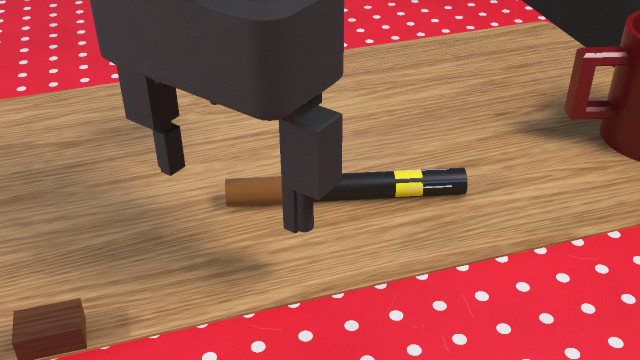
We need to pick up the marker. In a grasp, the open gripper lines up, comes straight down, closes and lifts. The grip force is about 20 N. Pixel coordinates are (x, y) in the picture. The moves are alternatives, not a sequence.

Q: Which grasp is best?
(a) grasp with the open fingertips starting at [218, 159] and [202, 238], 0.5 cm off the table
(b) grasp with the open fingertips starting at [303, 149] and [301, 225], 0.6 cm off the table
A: (b)
